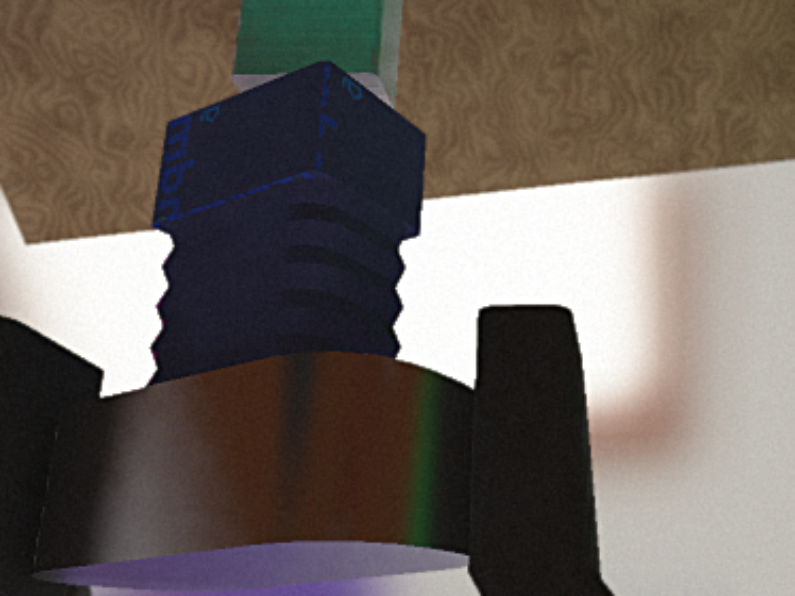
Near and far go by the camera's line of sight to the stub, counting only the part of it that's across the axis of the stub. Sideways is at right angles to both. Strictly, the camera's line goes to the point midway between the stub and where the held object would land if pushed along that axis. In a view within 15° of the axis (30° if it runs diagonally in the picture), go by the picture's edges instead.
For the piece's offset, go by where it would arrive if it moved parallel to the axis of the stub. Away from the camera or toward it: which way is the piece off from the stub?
toward

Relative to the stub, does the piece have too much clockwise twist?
No.

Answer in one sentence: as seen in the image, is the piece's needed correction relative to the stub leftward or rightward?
Its needed correction is rightward.

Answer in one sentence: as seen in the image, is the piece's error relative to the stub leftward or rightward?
Its error is leftward.

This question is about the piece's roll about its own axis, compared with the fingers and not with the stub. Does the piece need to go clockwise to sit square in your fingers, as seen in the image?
Yes

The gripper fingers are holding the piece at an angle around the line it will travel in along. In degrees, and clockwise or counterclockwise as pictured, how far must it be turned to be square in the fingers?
26.2 degrees, clockwise

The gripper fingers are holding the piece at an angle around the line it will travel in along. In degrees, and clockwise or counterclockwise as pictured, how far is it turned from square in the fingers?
26.2 degrees, counterclockwise
